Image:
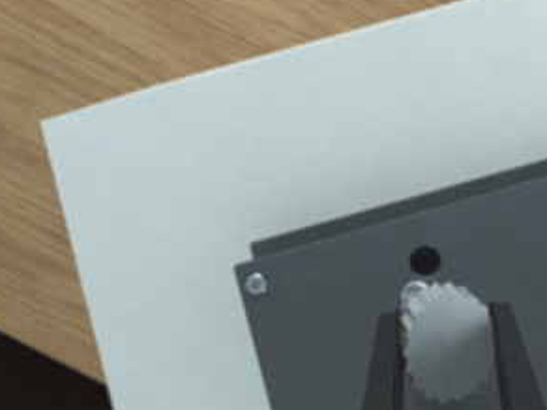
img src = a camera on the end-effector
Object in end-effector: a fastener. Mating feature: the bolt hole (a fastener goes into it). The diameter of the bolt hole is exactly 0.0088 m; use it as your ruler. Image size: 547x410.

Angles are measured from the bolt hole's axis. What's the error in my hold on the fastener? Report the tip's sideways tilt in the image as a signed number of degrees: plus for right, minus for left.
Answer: -16°
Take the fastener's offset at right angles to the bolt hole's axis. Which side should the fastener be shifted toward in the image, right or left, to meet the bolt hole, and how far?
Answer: Right, 2.3 mm
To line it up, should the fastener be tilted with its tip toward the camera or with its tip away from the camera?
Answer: Tilt it 10° with its tip toward the camera.
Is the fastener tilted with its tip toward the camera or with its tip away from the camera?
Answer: It's tilted 10° with its tip away from the camera.
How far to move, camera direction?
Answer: 2.0 mm away from the camera.
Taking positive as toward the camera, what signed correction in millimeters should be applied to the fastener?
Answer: -2.0 mm
